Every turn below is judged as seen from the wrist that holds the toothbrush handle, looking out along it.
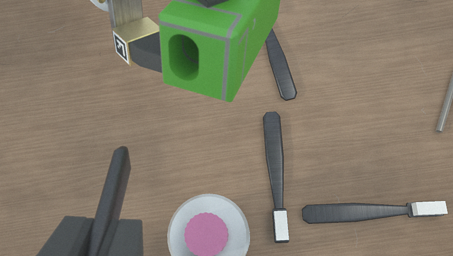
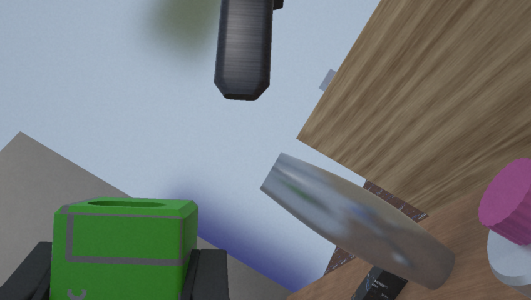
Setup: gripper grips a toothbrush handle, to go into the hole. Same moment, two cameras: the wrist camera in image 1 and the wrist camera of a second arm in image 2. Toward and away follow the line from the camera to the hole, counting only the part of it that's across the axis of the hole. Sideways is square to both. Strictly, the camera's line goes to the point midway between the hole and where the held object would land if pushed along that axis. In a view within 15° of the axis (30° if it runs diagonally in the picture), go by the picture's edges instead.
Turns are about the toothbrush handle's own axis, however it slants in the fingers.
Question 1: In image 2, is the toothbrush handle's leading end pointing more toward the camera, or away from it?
toward
